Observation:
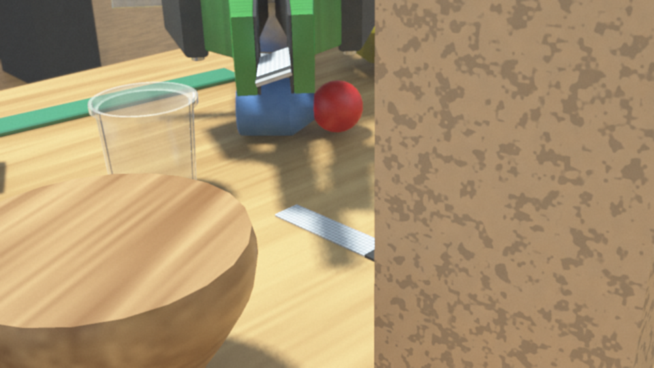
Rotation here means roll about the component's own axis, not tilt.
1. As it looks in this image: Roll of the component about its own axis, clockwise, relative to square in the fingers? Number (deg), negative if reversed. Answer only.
-16
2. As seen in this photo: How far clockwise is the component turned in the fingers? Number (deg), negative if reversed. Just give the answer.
-16
